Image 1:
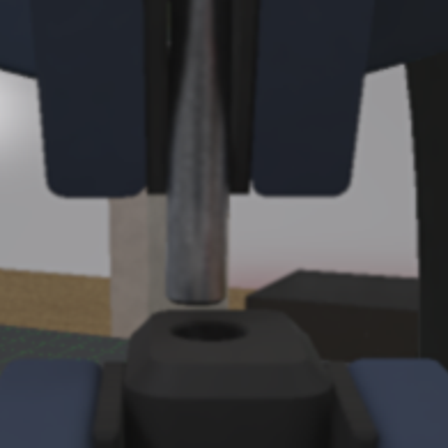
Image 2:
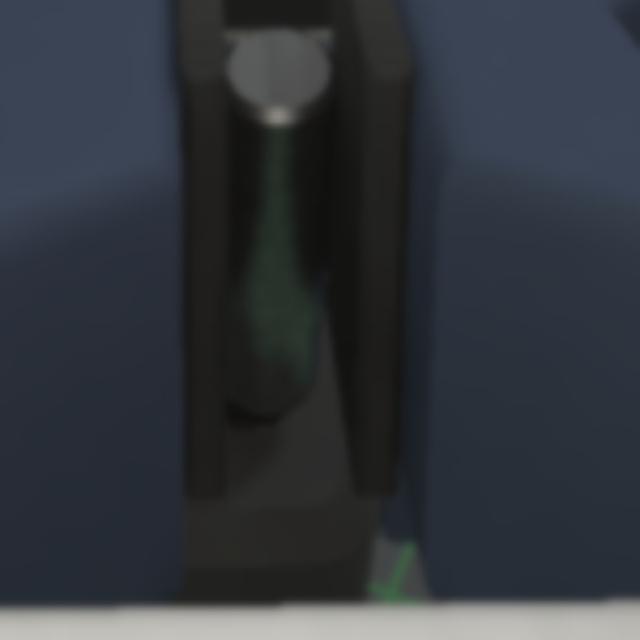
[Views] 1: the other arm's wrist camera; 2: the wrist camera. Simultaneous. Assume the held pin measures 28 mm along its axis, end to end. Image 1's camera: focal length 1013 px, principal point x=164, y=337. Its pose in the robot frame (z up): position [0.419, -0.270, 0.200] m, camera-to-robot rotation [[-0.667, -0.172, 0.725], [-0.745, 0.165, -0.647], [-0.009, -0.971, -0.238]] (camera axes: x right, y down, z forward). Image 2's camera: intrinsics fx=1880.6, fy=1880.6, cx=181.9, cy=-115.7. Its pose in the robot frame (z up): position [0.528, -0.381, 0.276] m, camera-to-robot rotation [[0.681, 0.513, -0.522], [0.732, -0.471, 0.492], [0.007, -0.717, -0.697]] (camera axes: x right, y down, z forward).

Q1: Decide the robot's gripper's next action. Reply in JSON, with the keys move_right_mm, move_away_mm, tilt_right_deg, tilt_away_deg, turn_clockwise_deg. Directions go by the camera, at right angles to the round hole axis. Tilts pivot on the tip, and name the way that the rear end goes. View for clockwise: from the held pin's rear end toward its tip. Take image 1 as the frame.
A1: {"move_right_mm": 1.4, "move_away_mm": -1.6, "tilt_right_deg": -1, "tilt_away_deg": -2, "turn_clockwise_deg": 0}
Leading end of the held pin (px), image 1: x=195, y=301
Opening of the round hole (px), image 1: x=209, y=330
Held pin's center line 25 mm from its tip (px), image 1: x=200, y=29
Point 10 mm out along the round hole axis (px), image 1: x=210, y=226
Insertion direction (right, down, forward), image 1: [0.00, 0.97, 0.26]
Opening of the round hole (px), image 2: x=243, y=372
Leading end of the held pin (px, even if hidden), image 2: x=267, y=374
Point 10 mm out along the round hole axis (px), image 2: x=247, y=274
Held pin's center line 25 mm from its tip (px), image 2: x=277, y=109
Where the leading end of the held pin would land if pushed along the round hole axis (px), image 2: x=266, y=397
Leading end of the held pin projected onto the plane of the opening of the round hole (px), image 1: x=195, y=326
